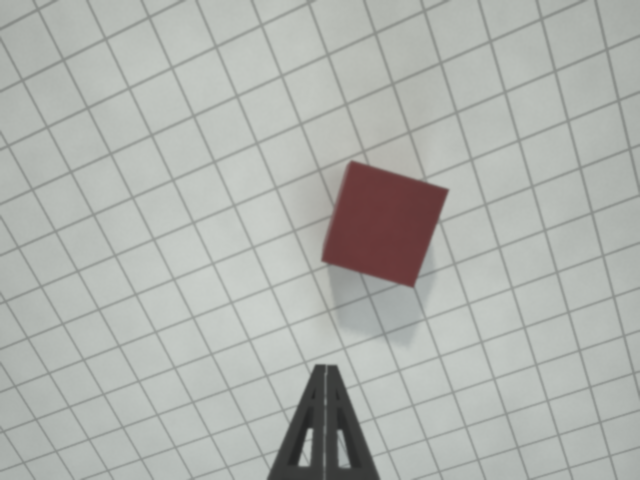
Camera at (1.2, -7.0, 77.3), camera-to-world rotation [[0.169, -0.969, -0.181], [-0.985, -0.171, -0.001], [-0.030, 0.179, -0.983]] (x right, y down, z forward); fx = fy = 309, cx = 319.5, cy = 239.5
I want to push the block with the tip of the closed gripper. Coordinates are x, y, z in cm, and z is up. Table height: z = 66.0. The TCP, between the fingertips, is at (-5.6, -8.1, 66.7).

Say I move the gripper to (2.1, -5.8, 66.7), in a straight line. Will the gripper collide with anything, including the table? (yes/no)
yes

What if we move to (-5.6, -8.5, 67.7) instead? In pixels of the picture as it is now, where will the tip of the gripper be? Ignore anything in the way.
(336, 386)

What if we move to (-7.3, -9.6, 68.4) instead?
(359, 453)

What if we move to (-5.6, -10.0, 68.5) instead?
(383, 412)
